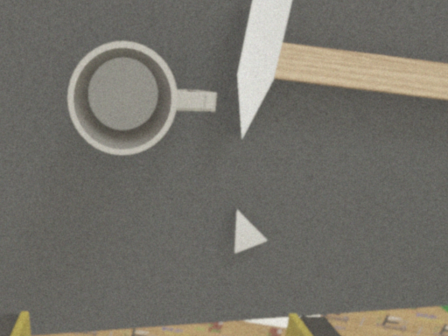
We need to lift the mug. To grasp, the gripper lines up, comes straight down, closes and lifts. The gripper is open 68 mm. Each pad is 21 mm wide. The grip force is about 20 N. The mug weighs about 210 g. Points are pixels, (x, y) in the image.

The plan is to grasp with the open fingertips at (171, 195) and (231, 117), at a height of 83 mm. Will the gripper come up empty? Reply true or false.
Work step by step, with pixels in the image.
Way in: clear.
Between the pads: nothing. They close 3 mm to the side of it.
Answer: true
